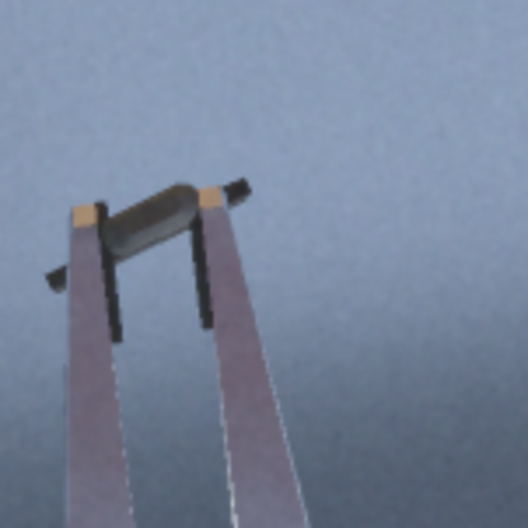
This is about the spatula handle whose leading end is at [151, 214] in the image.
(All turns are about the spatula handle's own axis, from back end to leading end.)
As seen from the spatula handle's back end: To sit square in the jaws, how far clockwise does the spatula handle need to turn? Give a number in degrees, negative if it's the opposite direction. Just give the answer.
-18
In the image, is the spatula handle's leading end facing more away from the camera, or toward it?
toward
